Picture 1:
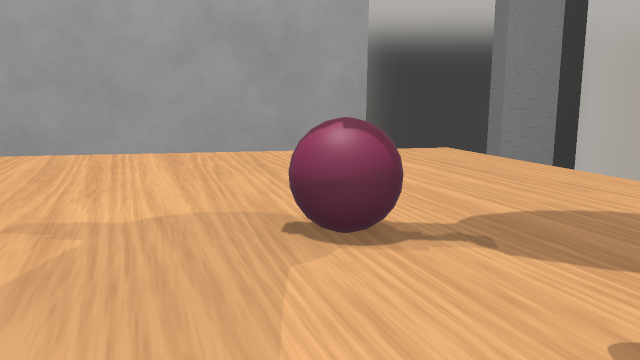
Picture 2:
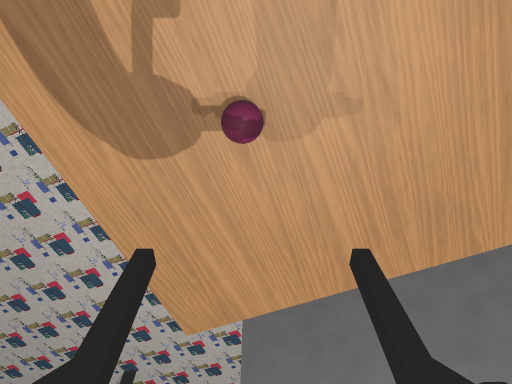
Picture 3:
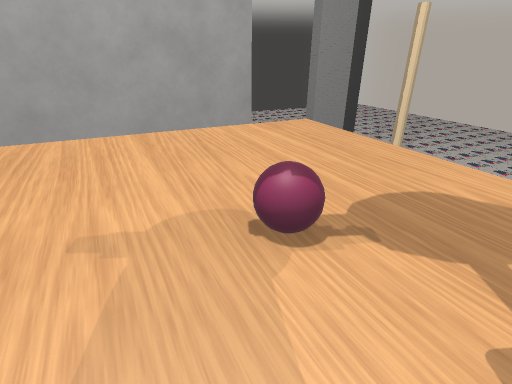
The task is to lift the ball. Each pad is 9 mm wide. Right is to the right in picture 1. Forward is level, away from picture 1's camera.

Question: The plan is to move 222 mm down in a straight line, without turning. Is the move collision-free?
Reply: No
